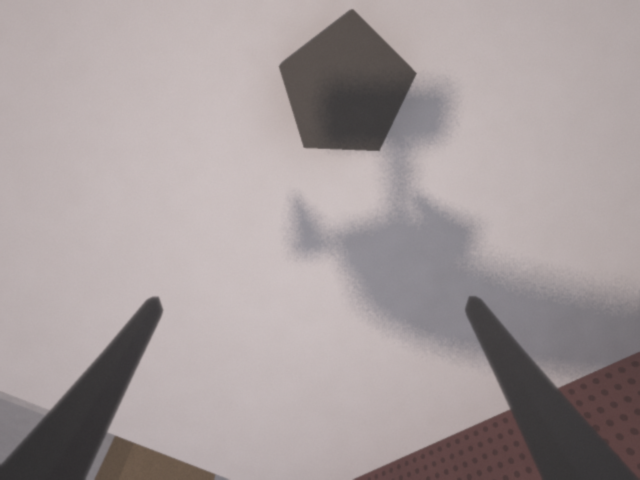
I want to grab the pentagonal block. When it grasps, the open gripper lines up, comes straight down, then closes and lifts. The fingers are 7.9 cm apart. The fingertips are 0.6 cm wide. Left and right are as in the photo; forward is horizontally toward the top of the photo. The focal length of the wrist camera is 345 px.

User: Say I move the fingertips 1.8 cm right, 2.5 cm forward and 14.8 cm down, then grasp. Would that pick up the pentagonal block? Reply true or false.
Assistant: true
